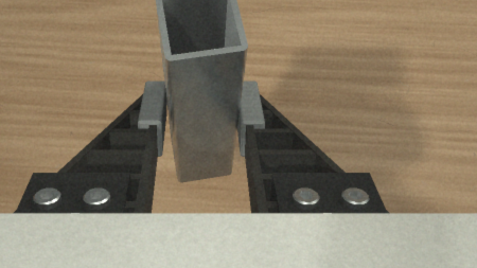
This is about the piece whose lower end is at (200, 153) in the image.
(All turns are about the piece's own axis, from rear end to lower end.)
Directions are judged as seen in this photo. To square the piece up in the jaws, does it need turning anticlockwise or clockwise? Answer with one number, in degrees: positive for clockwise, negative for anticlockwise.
9.6

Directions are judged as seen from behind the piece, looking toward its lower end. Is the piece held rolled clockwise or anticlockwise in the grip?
anticlockwise
